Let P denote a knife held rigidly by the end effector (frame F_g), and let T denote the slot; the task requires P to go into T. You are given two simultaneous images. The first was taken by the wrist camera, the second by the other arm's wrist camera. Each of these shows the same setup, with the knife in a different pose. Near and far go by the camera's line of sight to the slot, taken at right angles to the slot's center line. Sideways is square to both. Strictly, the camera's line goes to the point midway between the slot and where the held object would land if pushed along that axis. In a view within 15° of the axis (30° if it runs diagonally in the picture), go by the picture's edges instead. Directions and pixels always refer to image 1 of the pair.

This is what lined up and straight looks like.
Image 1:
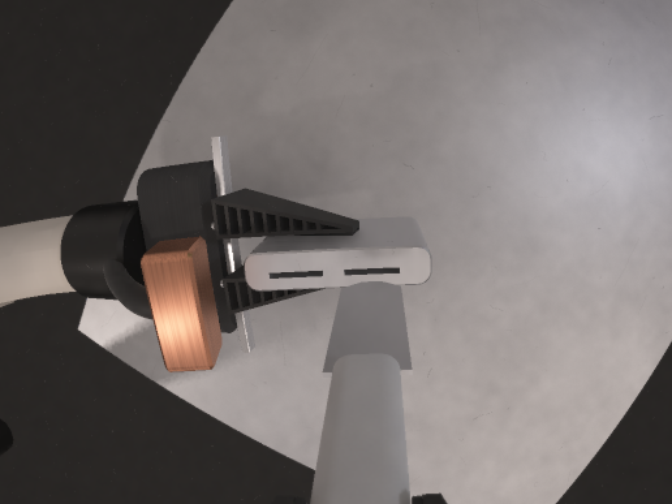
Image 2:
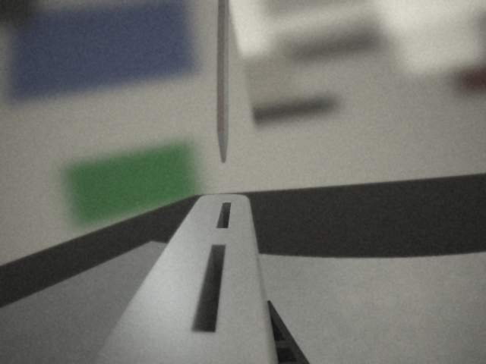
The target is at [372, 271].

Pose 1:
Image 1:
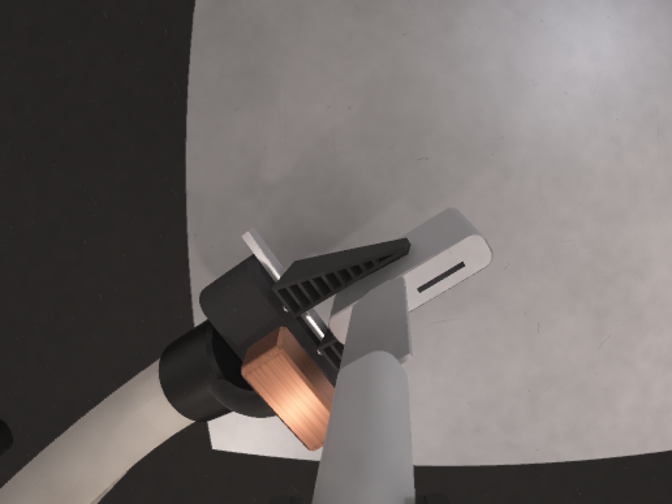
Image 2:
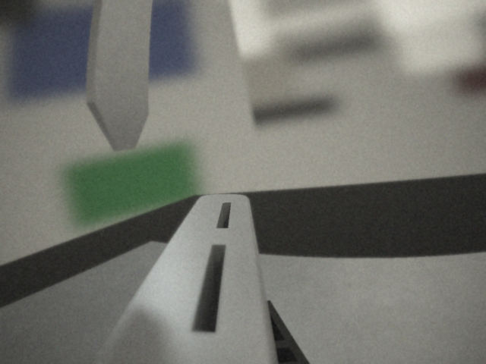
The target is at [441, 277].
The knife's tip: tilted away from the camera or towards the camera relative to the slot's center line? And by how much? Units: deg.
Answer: away, 1°
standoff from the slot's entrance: 19.3 mm

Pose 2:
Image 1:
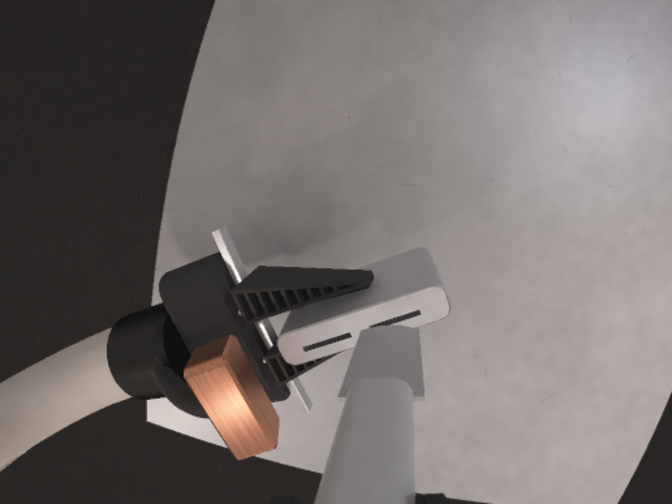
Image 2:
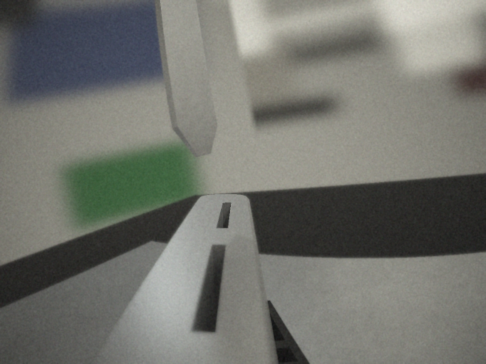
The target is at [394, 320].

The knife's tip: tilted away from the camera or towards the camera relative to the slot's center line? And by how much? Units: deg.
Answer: away, 9°
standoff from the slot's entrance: 16.6 mm

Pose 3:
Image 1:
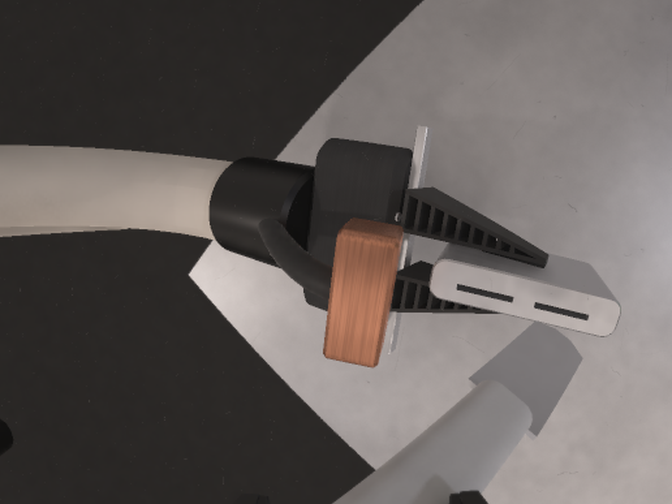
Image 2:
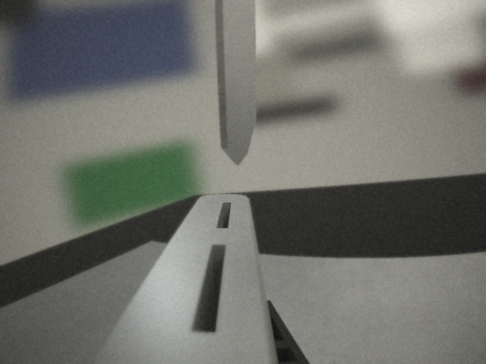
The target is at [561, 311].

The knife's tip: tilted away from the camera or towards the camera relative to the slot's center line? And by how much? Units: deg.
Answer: away, 12°
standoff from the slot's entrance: 15.5 mm
